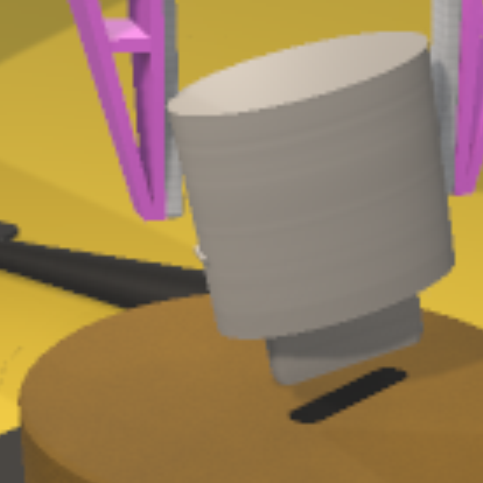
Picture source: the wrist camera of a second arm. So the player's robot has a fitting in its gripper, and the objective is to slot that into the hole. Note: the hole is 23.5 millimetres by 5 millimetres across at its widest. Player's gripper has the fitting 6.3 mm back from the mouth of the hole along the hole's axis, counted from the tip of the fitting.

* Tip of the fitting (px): [349, 357]
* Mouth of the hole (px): [349, 394]
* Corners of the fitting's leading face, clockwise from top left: [274, 374], [412, 328], [423, 340], [284, 387]
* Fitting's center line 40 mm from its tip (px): [301, 82]
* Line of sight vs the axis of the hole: 65.5°
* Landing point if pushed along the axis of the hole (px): [349, 400]
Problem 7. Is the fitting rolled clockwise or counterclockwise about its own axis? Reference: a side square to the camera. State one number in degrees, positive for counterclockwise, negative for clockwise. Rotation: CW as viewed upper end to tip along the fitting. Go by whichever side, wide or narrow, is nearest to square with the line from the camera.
+17.2
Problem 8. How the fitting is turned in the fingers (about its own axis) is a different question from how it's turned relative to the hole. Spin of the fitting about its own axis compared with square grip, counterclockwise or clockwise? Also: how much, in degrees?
Counterclockwise, 0.7°
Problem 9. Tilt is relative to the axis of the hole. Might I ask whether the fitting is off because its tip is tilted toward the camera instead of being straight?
No
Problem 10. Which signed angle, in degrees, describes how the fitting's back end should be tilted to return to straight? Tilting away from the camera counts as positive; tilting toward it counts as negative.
+10.9°
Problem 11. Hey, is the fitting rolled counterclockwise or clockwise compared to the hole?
Clockwise
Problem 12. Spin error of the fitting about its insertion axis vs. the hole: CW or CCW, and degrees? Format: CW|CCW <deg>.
CW 29.5
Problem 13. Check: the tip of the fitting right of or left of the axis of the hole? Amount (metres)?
0.000 m
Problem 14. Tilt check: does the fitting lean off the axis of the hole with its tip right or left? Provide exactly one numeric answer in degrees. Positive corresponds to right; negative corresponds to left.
+8.9
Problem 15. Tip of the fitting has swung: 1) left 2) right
2
